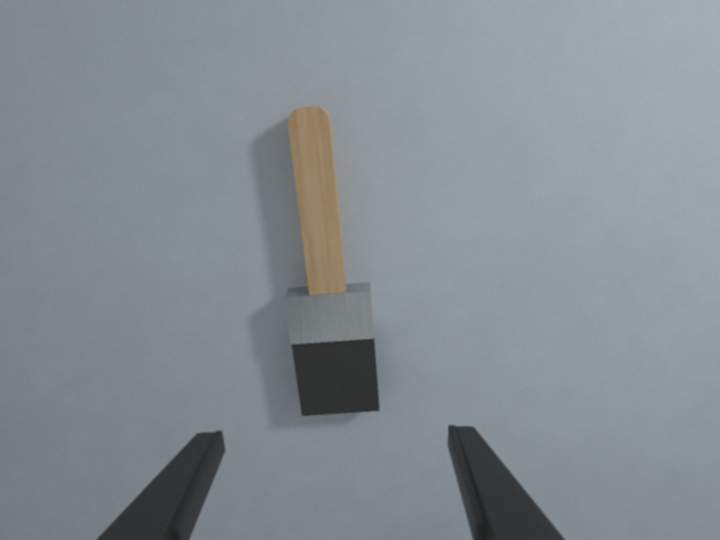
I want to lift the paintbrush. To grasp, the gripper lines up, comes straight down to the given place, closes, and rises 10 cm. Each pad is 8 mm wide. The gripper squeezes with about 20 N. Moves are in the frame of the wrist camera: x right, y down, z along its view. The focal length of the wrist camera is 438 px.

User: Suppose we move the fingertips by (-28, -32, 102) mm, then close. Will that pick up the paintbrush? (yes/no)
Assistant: no
